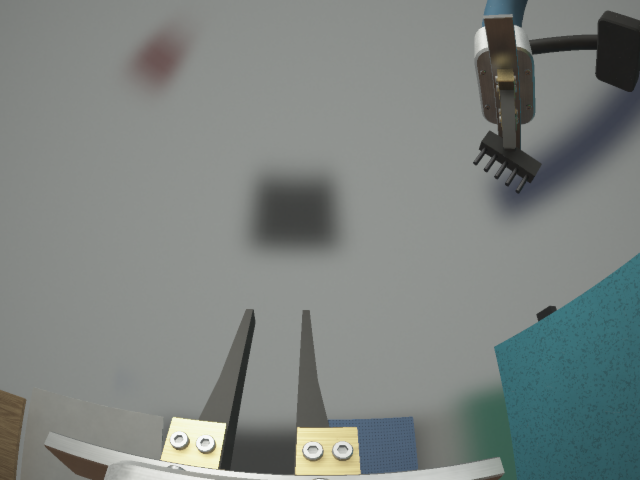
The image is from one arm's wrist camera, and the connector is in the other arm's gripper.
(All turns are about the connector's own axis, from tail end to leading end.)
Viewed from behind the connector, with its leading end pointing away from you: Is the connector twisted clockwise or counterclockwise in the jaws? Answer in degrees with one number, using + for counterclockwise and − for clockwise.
19
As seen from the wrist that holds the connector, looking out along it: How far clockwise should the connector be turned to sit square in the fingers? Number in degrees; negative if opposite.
19
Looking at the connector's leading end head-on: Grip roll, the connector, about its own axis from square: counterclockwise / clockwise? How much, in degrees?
19 deg clockwise
